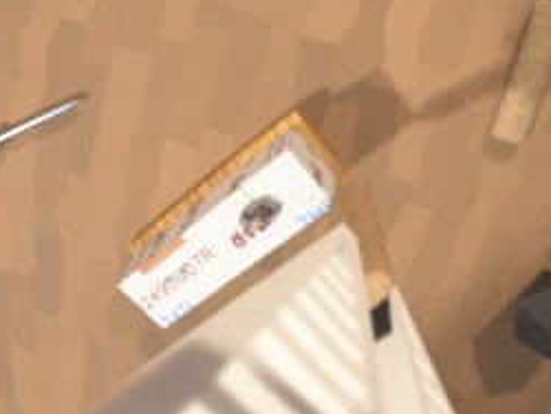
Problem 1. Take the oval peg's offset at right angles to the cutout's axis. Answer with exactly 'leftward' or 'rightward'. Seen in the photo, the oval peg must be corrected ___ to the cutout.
leftward
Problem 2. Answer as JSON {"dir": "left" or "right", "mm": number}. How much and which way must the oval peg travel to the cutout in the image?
{"dir": "left", "mm": 26}
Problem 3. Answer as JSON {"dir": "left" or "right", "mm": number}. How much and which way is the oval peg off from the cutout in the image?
{"dir": "right", "mm": 26}
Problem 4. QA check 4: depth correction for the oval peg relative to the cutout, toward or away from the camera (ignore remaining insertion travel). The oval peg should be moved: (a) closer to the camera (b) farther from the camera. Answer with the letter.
b
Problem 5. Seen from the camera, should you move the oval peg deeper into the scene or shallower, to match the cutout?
Deeper
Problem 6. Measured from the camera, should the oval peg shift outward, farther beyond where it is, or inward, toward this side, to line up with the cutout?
Outward
